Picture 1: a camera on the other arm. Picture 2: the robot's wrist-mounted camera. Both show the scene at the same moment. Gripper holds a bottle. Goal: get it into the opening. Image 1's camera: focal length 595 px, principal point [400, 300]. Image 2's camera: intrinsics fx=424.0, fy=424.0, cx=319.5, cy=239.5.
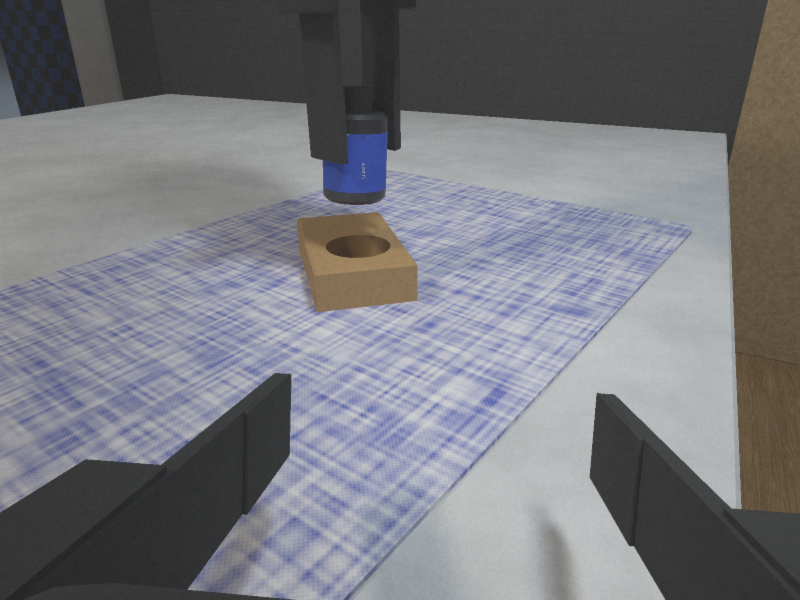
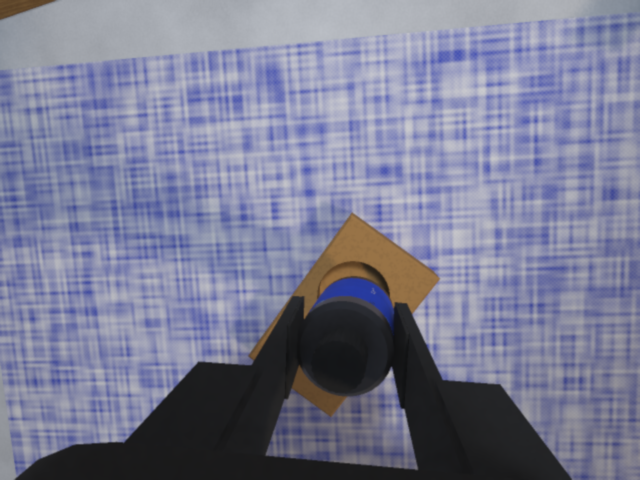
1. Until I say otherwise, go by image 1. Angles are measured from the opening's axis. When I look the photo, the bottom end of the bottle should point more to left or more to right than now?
right

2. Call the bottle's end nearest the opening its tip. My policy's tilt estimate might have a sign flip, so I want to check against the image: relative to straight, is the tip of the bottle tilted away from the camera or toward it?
The tip is tilted toward the camera.

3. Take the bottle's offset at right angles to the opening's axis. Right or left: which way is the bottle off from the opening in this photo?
It's off to the left.

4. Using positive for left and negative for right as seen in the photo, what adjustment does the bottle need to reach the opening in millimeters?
-1.1 mm

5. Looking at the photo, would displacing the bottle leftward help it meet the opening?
No

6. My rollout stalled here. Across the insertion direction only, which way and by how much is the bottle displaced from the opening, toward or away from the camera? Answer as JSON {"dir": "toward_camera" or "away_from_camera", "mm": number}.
{"dir": "toward_camera", "mm": 1.2}

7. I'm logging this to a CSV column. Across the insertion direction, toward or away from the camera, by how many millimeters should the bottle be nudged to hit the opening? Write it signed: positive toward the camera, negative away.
-1.2
